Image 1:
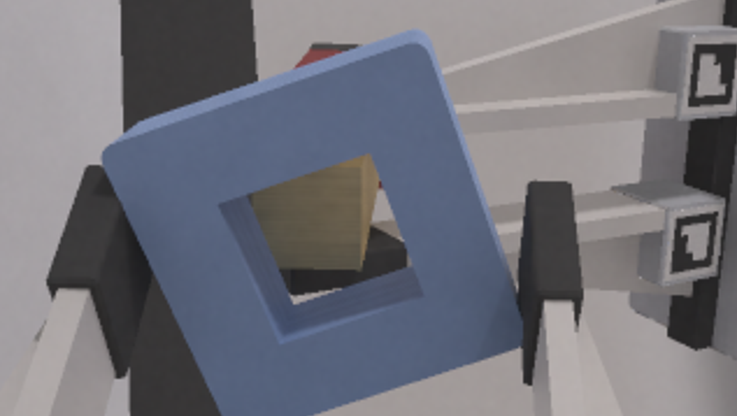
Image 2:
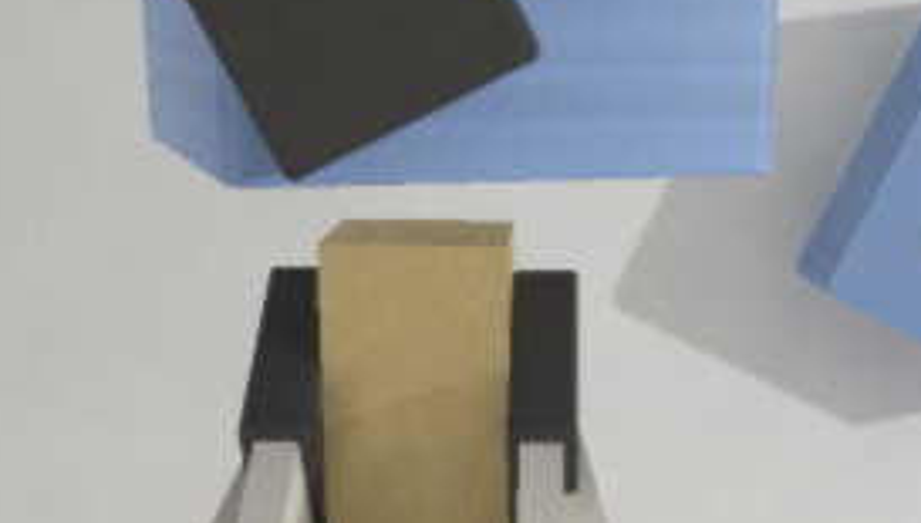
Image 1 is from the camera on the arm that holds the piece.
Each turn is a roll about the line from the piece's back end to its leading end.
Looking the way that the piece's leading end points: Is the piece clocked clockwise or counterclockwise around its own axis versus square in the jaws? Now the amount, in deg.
21° counterclockwise
